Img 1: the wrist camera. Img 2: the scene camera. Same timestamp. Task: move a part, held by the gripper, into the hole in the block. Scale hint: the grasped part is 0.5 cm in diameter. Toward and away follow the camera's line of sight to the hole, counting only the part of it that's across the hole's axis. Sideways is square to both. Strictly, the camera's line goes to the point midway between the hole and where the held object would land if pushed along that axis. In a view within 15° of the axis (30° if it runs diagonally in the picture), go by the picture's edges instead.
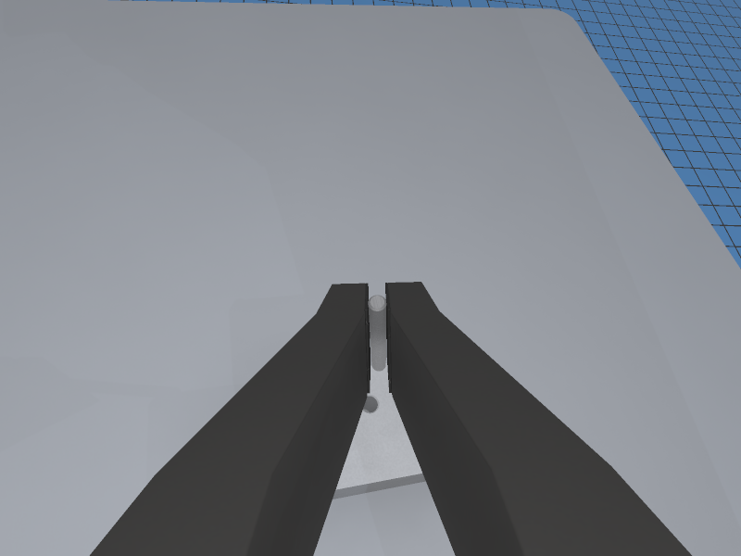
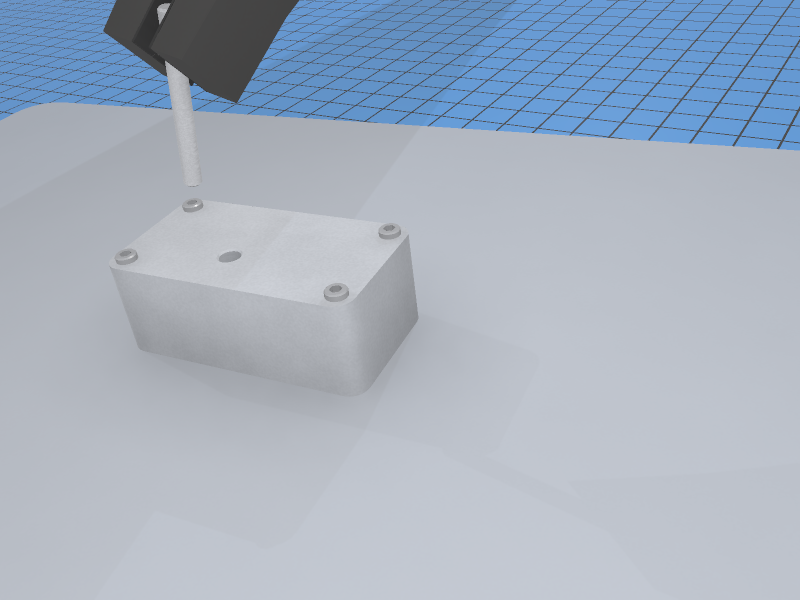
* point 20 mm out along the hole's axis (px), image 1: [377, 387]
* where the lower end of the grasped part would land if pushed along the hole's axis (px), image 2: [215, 266]
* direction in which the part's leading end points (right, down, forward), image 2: [-0.03, 0.77, 0.63]
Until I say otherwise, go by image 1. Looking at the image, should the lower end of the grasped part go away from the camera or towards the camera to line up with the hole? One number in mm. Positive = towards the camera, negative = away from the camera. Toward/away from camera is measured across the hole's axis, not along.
+5
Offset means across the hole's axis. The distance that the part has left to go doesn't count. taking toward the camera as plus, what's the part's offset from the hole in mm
-5 mm
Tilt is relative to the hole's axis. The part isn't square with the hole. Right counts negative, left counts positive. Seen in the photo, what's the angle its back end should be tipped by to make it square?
-9°
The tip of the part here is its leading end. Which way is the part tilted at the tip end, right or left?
Right
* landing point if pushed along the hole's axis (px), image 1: [368, 388]
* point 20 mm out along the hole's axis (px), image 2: [213, 194]
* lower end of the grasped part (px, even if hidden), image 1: [378, 365]
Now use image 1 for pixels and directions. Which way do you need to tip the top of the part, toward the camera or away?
away
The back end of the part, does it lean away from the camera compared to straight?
No
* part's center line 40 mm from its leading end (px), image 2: [172, 39]
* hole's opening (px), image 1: [369, 403]
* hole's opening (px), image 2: [229, 255]
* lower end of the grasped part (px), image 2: [193, 183]
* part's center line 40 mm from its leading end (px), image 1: [377, 315]
